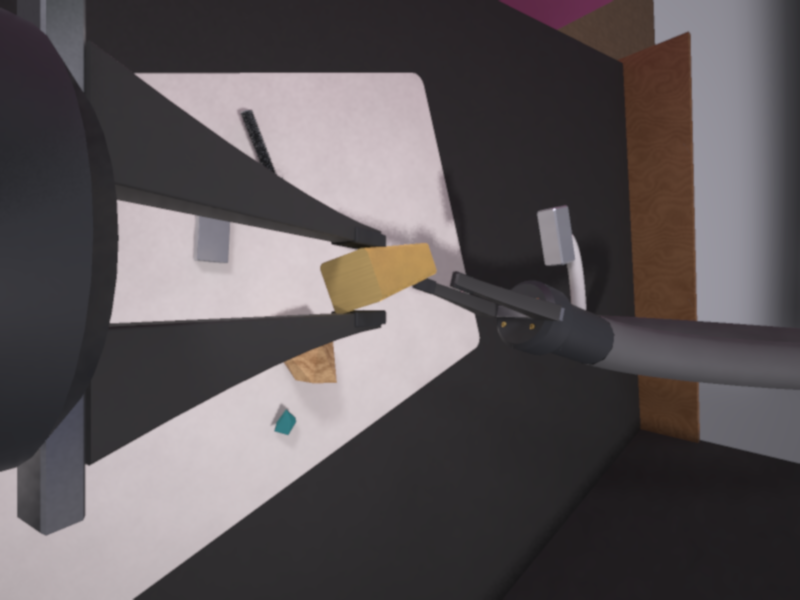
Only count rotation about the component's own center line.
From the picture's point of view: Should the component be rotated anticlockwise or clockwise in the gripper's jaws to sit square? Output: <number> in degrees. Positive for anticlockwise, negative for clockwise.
-17
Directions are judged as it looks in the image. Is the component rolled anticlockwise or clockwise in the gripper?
Anticlockwise
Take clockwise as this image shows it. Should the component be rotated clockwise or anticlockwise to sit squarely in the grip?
Clockwise
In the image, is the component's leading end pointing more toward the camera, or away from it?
Away
